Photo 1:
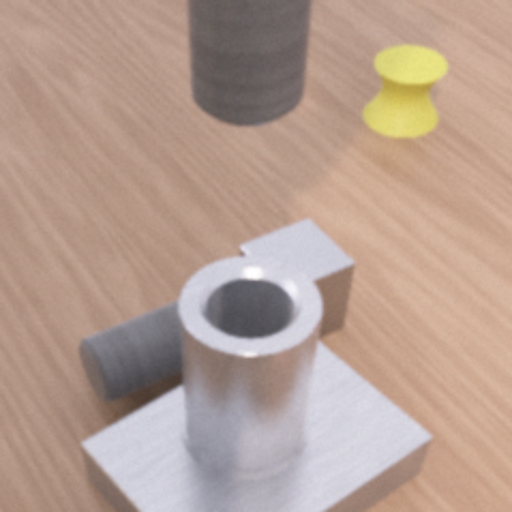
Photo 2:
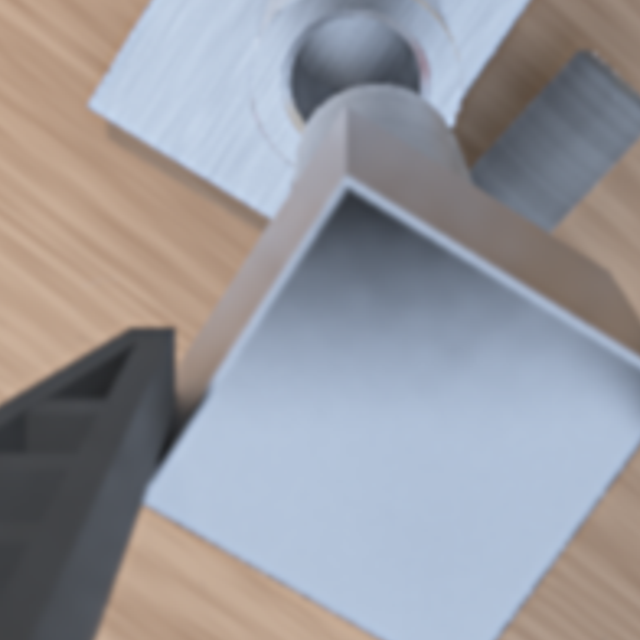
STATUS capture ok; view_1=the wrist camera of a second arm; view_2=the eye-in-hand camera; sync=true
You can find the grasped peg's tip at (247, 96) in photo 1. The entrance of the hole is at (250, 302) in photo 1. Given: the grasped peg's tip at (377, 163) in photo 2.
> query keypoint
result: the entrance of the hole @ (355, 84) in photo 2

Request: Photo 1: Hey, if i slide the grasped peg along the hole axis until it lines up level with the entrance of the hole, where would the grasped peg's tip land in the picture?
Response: (241, 301)

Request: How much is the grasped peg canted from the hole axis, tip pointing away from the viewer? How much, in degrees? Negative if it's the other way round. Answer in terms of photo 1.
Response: +4

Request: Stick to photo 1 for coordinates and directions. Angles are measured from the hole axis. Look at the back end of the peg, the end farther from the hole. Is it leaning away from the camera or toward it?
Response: Toward it

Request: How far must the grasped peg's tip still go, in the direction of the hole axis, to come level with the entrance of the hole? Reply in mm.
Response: 62.2 mm

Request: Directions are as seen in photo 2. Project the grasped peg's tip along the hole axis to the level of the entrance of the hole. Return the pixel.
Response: (368, 82)

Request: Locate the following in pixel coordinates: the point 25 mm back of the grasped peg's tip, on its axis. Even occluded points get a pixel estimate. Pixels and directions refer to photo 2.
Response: (380, 197)

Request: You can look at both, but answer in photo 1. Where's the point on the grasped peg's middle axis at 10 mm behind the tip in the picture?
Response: (248, 53)

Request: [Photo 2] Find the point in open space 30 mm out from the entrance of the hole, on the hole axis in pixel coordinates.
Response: (358, 119)

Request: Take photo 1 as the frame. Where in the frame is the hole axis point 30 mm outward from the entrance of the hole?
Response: (254, 216)
